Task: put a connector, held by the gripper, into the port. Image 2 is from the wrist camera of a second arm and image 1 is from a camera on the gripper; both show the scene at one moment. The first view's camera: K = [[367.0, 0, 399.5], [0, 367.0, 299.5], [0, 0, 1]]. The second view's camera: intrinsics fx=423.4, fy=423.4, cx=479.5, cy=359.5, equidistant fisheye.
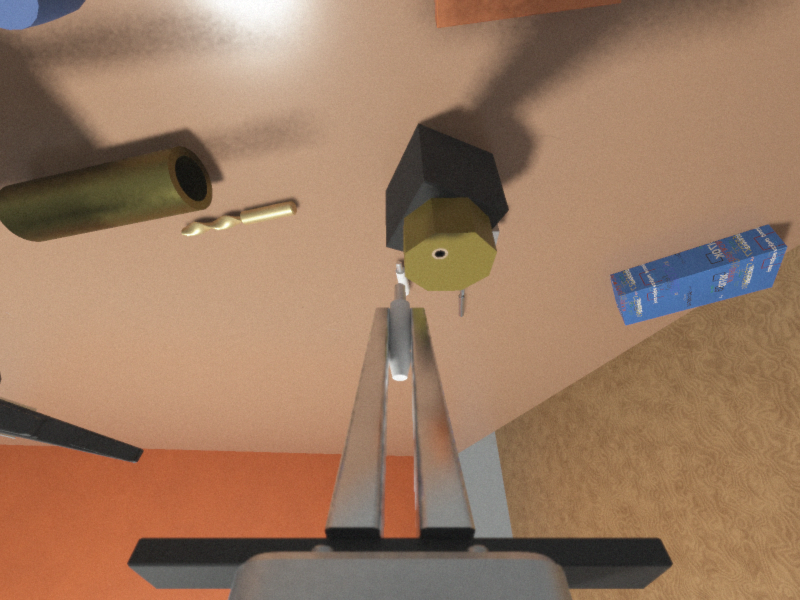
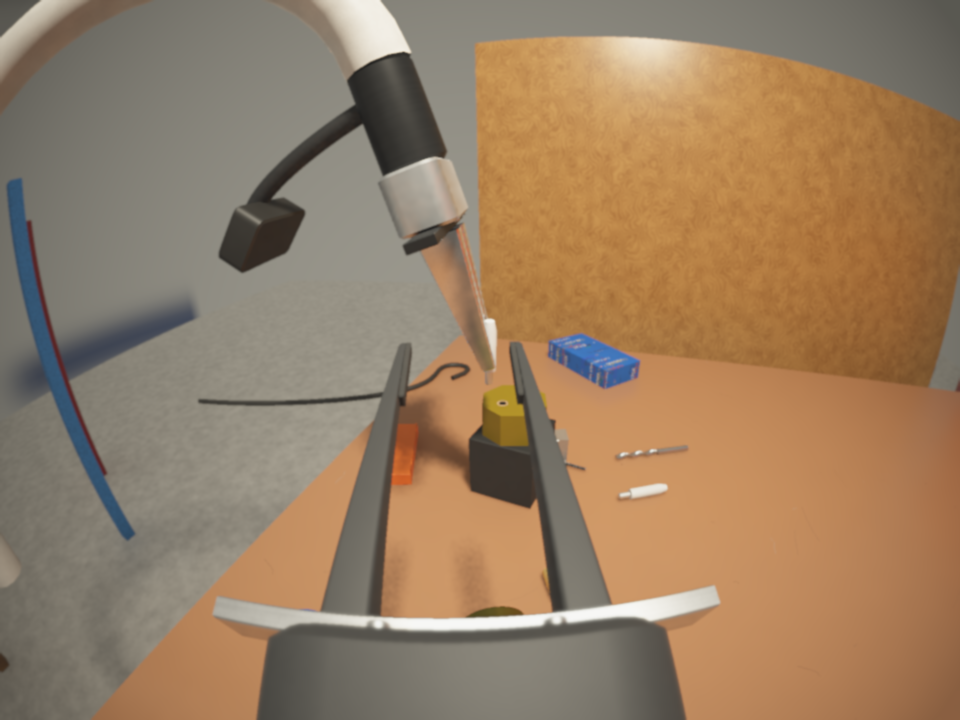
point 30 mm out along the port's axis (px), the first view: (445, 298)
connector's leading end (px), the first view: (400, 285)
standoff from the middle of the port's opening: 28.4 mm

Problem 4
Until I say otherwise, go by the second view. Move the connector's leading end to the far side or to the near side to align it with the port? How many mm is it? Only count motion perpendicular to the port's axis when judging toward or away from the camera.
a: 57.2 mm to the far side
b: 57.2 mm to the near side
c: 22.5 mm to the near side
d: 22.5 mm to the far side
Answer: d

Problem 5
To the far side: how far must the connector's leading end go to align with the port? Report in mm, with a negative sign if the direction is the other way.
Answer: 22.5
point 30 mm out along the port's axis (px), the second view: (502, 368)
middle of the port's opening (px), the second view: (502, 403)
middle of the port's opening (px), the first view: (440, 253)
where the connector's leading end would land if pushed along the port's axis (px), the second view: (489, 418)
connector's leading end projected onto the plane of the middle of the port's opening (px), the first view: (398, 242)
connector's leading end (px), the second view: (488, 383)

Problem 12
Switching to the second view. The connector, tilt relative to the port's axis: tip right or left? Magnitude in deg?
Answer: left, 1°
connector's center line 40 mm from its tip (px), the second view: (489, 330)
